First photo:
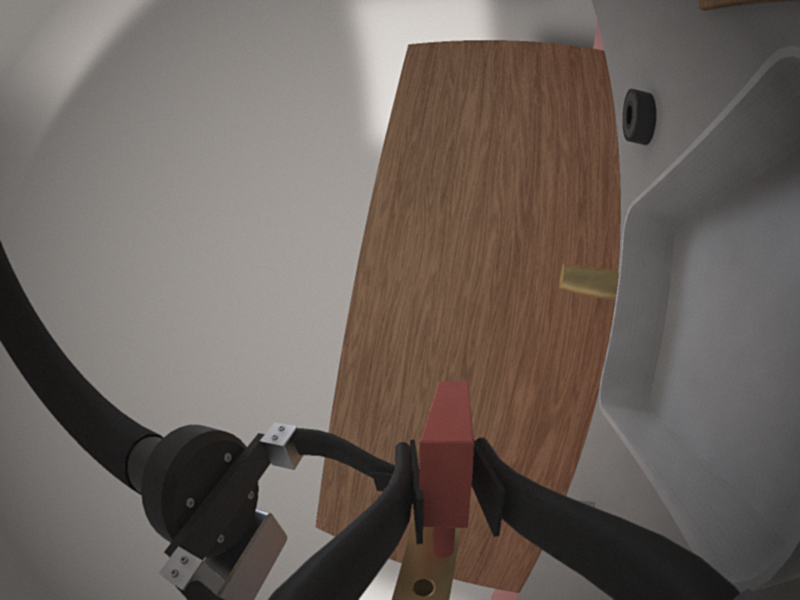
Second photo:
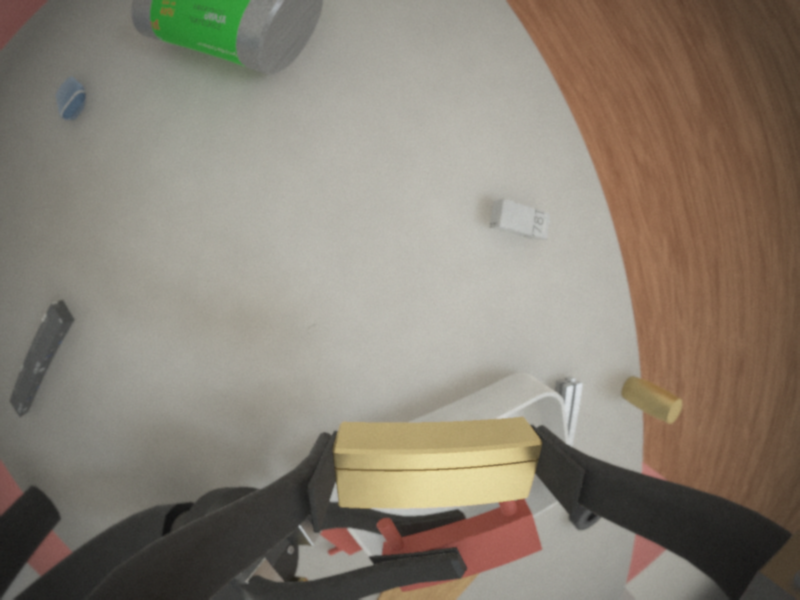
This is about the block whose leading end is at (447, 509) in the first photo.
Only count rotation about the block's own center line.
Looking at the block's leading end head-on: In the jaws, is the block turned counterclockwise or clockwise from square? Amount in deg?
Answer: 11° counterclockwise
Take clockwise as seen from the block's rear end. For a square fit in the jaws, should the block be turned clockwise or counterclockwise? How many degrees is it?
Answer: 11° counterclockwise
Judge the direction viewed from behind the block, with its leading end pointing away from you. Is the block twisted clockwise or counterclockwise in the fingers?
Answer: Clockwise
